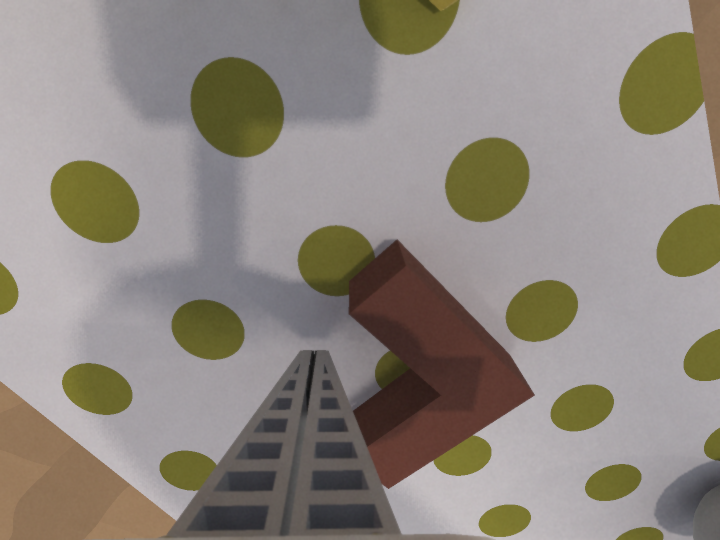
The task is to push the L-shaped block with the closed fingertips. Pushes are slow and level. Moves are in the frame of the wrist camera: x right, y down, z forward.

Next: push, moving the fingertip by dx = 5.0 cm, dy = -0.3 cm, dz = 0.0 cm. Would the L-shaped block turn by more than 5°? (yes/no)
yes

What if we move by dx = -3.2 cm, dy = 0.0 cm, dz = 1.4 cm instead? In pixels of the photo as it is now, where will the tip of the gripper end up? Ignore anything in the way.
(239, 354)

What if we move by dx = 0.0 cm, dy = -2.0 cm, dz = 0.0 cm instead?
(314, 308)

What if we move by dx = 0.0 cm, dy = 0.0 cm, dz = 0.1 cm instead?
(315, 363)
